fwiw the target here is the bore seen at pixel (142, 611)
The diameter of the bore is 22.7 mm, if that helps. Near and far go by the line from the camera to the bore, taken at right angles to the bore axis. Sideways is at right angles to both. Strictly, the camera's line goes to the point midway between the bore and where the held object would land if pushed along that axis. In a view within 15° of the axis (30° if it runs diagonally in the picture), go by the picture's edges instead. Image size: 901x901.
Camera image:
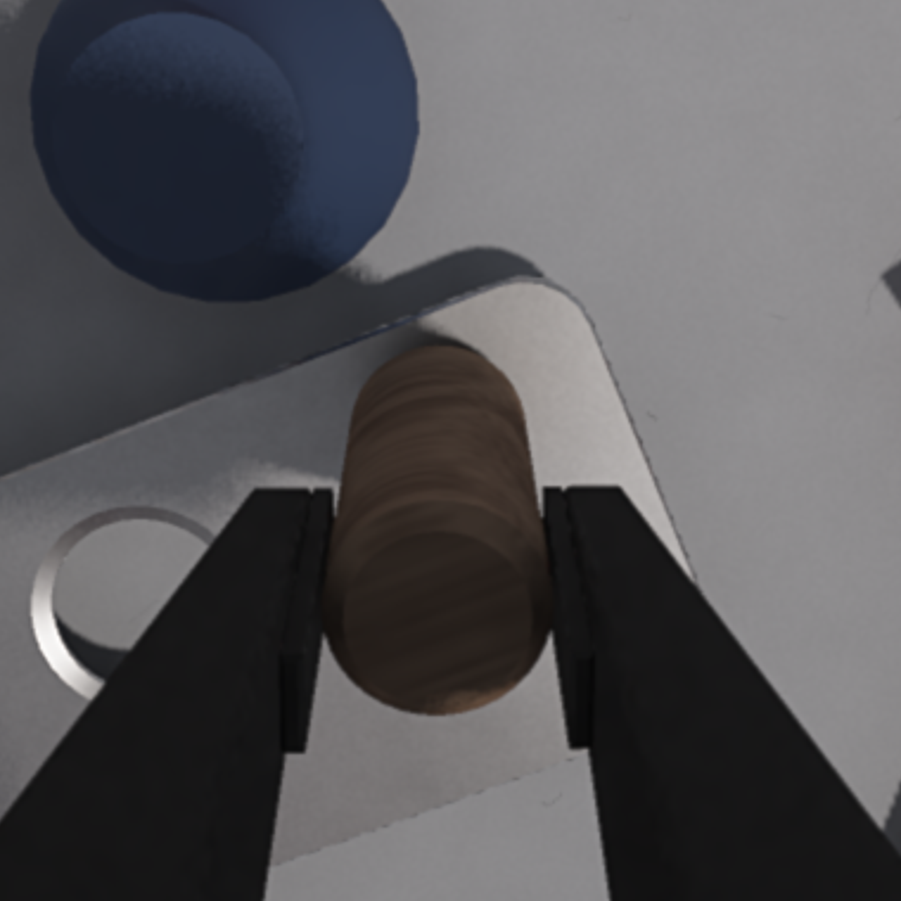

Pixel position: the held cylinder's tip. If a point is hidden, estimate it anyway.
(438, 424)

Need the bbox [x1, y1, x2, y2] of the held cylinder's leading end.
[368, 357, 507, 489]

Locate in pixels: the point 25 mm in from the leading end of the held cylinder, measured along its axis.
(438, 505)

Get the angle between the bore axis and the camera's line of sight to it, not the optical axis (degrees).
28 deg

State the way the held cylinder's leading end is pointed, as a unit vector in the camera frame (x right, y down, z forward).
[-0.05, -0.21, 0.98]

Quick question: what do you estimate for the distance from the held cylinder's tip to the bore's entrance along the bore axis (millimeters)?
2 mm

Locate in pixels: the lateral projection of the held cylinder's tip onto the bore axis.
(139, 618)

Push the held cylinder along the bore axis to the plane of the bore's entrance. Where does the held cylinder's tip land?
(439, 419)

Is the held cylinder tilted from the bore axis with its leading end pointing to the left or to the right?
left

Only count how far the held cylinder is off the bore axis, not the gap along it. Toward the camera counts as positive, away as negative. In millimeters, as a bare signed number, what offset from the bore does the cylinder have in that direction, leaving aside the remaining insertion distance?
37

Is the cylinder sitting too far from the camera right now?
No
